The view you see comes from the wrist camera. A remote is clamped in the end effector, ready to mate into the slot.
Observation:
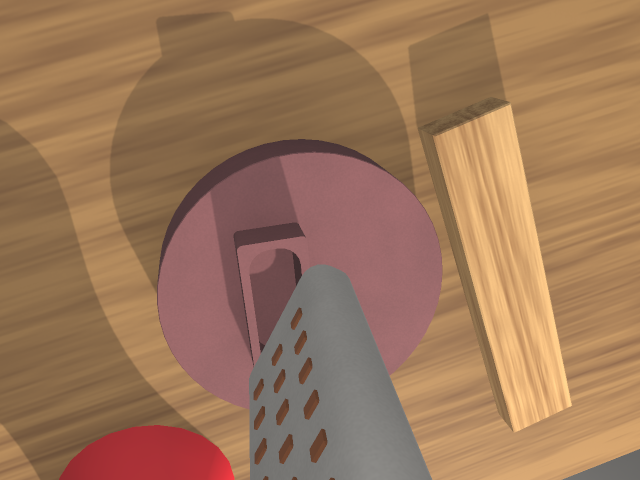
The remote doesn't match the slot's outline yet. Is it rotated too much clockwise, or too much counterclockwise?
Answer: It's rotated too much clockwise.
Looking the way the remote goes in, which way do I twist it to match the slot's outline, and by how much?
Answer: Counterclockwise, 32°
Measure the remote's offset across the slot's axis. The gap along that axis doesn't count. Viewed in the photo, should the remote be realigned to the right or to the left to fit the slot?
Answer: Left
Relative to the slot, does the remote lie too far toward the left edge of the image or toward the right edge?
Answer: It lies too far toward the right edge.
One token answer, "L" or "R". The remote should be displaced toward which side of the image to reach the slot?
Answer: L
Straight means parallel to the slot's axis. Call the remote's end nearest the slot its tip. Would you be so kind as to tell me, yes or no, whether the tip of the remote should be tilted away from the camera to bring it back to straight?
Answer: No
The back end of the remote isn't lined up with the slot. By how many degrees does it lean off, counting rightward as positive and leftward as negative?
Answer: -5°
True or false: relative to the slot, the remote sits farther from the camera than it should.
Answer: False
